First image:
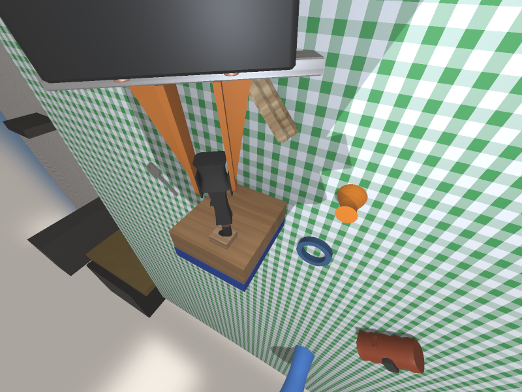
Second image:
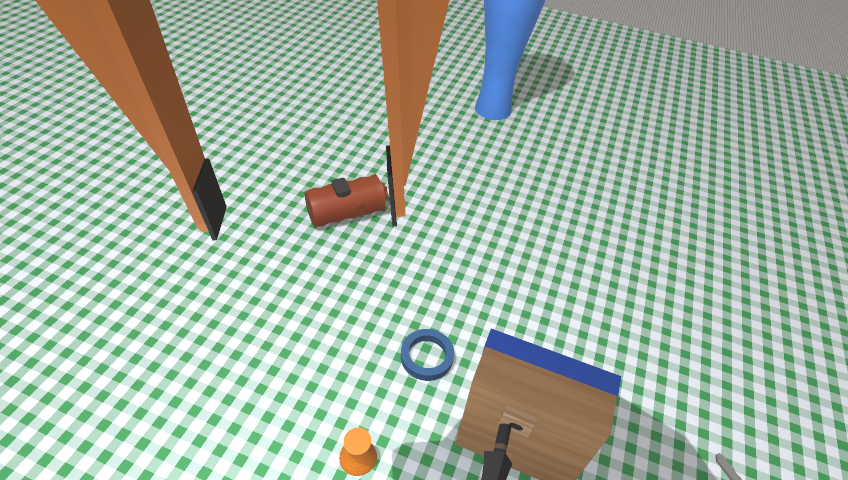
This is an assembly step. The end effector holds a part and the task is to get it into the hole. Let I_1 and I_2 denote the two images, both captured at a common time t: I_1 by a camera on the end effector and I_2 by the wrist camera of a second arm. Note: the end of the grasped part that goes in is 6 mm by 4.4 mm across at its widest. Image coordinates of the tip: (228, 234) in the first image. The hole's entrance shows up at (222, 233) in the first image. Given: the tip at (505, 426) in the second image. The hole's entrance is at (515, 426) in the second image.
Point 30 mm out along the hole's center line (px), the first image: (219, 202)
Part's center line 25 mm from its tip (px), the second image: (494, 476)
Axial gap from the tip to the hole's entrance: 1.9 mm
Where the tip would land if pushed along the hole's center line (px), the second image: (506, 422)
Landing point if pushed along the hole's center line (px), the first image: (228, 235)
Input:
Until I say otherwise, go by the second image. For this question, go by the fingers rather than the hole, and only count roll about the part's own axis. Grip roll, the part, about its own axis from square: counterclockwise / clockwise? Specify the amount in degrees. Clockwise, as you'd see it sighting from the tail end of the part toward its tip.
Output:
Hard to tell from this view: probably between 12° clockwise and 20° counterclockwise. I'd look again from closer, or from another side.
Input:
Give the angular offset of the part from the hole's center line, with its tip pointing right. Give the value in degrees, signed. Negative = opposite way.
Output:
-4
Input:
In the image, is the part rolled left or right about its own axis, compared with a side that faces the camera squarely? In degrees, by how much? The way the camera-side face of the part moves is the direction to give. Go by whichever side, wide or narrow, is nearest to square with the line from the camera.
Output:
Hard to tell from this view: probably between 35° left and 1° right. I'd look again from closer, or from another side.
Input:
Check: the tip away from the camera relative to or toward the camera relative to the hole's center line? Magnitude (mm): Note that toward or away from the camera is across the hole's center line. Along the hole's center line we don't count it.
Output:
Toward, 0.4 mm
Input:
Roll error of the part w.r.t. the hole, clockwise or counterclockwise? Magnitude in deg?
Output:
Hard to tell from this view: somewhere between 11° counterclockwise and 43° counterclockwise. I'd look again from closer, or from another side.
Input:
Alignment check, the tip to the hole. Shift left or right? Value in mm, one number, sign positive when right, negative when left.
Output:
4.7
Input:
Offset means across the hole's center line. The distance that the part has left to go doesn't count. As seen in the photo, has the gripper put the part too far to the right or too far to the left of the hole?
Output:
It has put it too far to the left.
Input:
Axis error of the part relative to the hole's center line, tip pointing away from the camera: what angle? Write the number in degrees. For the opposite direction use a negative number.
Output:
2
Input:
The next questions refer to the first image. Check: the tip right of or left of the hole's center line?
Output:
Right
